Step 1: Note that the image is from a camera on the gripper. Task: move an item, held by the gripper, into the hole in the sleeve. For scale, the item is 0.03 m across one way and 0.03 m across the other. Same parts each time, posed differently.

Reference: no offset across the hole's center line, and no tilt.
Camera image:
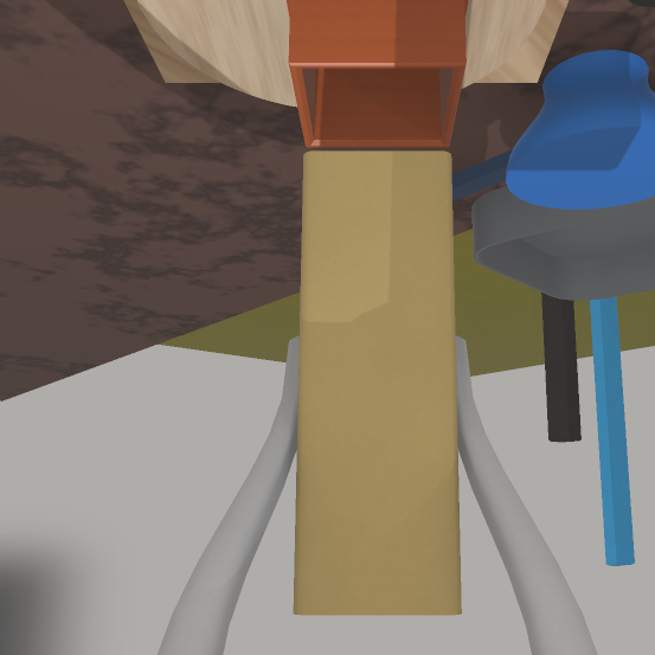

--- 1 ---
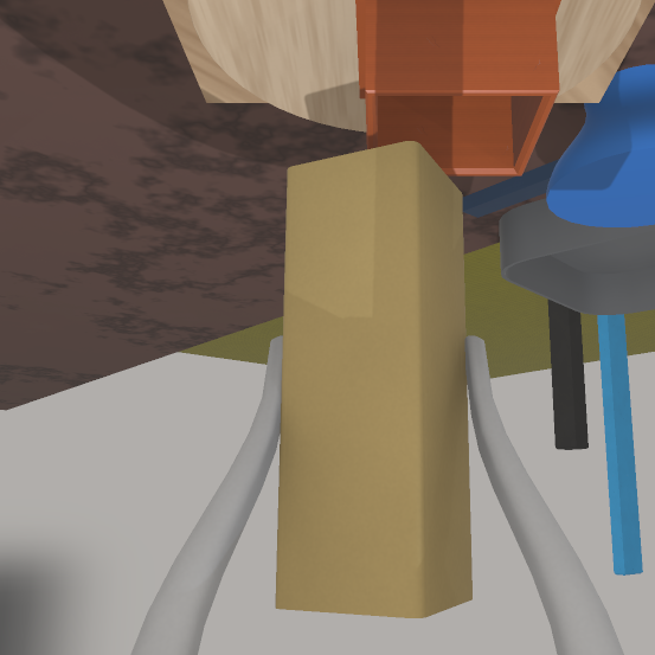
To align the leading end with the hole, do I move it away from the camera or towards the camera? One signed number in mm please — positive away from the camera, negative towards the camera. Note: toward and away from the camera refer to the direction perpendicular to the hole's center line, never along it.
-9.5
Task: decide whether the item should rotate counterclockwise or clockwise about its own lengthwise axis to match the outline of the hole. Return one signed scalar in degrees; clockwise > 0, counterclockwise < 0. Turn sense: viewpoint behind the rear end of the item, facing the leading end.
25
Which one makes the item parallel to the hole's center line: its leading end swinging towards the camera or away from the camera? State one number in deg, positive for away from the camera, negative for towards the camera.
0

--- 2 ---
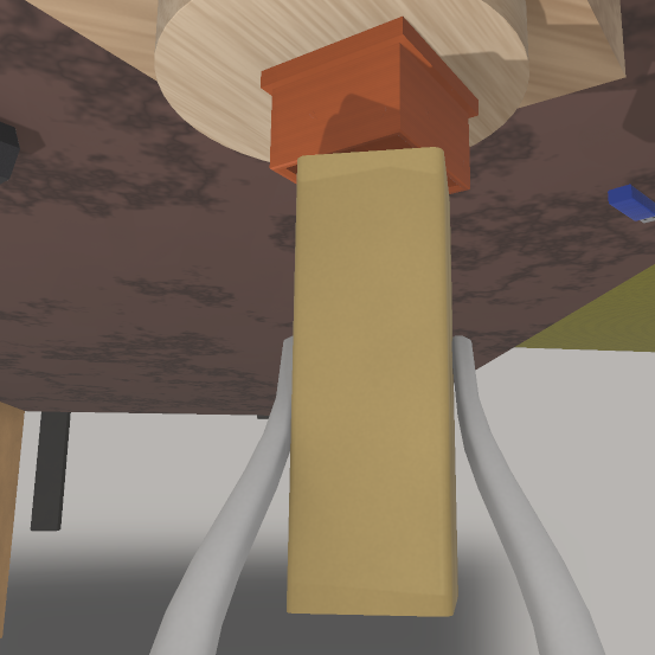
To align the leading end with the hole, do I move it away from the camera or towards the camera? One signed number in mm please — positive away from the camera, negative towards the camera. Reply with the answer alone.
17.3
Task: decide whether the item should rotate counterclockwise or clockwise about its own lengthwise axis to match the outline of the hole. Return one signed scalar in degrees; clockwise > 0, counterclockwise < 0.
-23
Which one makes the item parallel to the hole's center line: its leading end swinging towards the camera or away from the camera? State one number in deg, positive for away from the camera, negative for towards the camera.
0

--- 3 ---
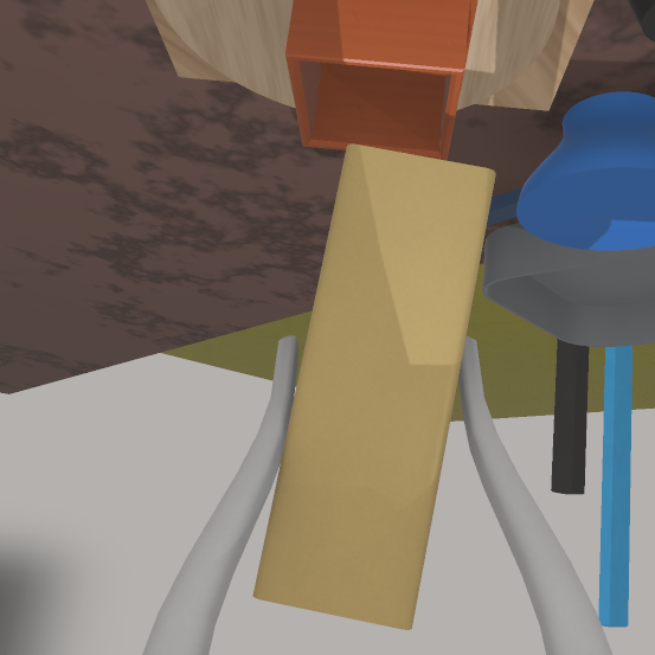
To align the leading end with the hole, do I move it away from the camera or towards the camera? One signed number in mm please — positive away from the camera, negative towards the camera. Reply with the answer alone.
1.1
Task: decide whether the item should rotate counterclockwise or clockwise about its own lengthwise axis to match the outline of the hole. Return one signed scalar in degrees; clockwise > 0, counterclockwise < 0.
0
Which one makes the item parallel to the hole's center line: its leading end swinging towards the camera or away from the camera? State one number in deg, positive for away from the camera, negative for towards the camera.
8

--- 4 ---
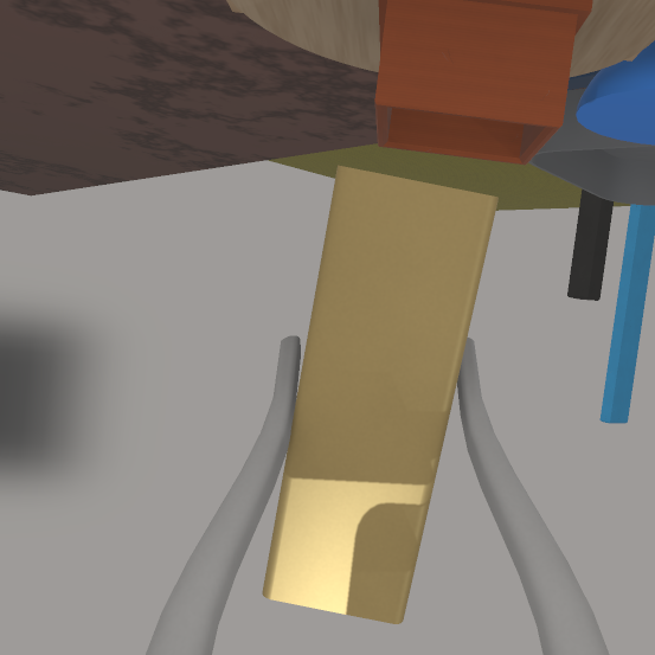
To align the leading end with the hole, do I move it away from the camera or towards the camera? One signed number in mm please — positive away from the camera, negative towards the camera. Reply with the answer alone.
11.0
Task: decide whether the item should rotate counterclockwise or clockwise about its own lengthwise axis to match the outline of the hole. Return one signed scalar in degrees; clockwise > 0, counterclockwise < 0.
0
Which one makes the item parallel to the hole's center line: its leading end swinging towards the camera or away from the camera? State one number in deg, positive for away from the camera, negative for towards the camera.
10
